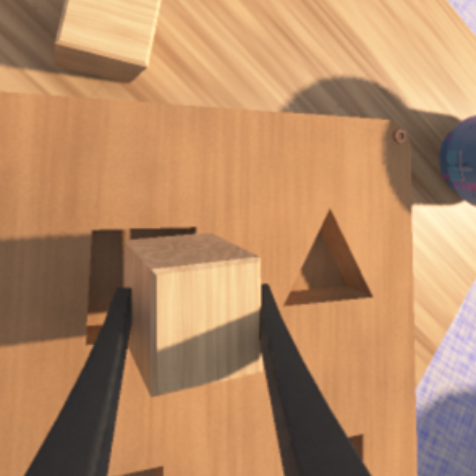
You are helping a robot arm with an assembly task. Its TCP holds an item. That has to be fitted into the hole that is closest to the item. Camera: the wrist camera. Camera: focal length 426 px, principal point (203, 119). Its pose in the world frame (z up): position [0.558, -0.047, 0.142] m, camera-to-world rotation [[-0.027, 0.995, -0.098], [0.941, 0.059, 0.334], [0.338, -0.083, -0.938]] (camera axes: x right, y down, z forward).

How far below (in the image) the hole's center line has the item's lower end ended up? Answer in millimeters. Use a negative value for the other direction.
-0.5
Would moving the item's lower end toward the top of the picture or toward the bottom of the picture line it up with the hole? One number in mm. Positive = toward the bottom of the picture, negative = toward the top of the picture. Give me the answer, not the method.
0.5
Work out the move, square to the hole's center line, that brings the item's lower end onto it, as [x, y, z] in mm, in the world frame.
[0.7, -6.0, 0.0]
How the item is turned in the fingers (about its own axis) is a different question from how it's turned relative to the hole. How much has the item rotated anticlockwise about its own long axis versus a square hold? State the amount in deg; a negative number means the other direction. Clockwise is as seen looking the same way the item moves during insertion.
-1
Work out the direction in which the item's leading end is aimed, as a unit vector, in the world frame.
[-0.02, -0.03, -1.00]
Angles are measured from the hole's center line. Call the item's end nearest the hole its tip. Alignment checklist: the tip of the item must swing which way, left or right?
right
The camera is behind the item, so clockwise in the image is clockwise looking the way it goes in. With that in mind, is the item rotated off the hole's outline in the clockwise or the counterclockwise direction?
It's rotated off in the counterclockwise direction.
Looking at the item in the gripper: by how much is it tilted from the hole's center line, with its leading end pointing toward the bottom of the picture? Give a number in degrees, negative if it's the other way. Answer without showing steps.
-1
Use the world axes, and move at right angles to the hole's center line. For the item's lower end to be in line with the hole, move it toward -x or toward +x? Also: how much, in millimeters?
0.7 mm +x
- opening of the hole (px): (144, 282)
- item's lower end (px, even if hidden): (168, 281)
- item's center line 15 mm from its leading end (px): (186, 300)
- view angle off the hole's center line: 20°
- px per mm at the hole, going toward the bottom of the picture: 3.8
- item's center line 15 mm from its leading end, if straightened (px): (184, 299)
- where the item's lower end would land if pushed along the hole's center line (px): (165, 278)
